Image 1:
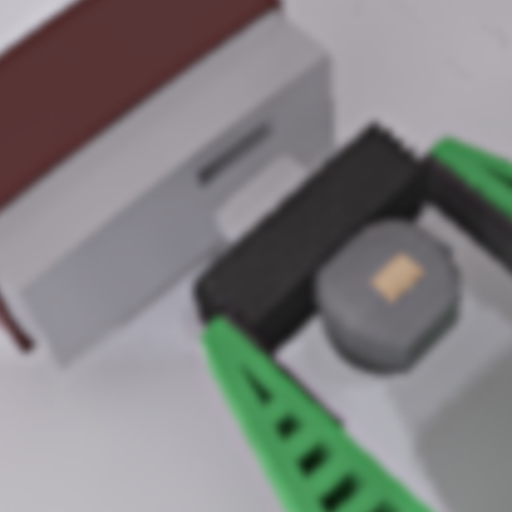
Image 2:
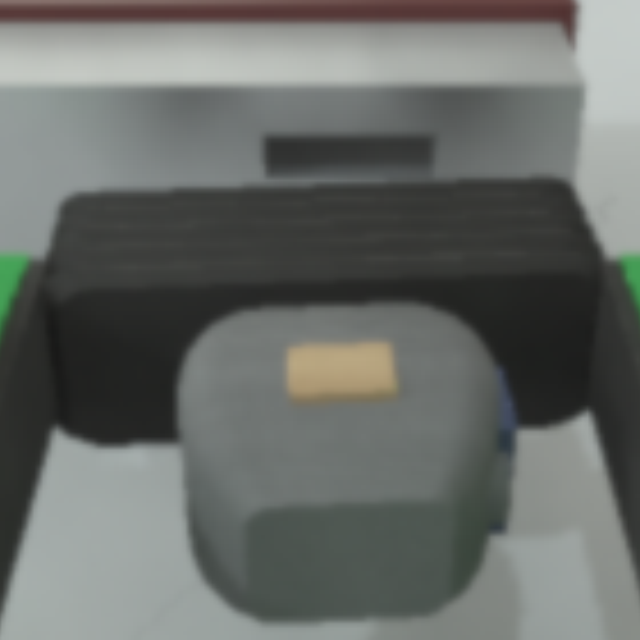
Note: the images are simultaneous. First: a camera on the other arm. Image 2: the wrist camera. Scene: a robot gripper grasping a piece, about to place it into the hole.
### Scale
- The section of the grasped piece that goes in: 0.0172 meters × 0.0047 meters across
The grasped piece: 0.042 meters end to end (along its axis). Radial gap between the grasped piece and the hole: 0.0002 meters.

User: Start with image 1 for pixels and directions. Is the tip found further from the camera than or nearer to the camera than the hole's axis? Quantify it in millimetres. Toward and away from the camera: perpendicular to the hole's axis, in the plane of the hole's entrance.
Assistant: 0 mm
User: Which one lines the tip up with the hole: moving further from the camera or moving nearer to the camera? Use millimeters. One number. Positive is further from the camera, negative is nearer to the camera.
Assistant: 0
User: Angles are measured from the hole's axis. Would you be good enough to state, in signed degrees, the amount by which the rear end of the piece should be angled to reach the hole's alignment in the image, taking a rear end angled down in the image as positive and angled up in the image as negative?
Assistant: +3°
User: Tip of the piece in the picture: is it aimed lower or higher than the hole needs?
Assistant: lower
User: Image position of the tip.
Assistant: (249, 190)
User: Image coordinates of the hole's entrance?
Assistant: (236, 152)
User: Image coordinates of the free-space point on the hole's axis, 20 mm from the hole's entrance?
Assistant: (313, 218)
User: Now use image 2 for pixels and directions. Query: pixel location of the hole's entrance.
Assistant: (350, 156)
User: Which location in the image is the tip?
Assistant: (315, 204)
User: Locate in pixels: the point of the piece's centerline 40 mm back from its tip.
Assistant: (346, 534)
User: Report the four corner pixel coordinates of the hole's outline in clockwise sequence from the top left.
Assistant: (263, 134), (437, 134), (435, 178), (264, 178)
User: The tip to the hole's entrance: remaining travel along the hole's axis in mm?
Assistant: 7 mm
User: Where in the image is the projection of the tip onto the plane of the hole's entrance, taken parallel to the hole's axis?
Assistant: (315, 164)
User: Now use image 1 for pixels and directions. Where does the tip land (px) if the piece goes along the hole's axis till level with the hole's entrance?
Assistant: (222, 167)
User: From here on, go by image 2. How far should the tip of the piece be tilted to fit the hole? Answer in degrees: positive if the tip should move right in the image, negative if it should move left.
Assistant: +3°
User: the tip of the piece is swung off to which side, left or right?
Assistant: left
